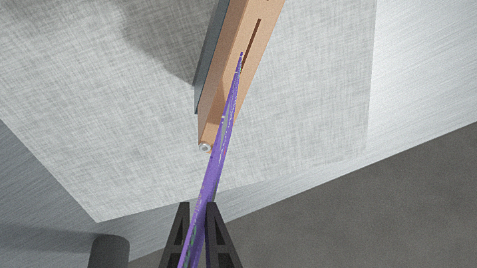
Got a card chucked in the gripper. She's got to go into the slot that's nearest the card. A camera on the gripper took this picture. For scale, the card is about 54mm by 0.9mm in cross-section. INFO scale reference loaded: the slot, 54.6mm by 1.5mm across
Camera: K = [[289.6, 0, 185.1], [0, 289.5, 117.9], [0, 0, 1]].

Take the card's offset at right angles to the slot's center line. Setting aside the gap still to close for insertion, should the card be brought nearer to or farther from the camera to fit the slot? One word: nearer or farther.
nearer

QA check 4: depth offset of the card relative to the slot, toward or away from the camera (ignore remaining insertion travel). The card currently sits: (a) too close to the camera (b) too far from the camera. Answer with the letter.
b

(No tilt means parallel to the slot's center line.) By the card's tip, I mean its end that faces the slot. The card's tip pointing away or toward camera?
toward

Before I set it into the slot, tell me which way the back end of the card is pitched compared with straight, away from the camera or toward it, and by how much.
Away from the camera by 9.2°

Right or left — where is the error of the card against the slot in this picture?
Left

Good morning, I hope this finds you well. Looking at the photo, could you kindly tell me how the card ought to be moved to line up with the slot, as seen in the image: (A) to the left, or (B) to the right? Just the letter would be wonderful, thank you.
B

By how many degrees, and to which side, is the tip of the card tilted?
19.9° to the right

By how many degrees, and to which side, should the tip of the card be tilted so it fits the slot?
19.9° to the left

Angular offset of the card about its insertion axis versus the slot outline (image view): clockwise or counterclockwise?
counterclockwise
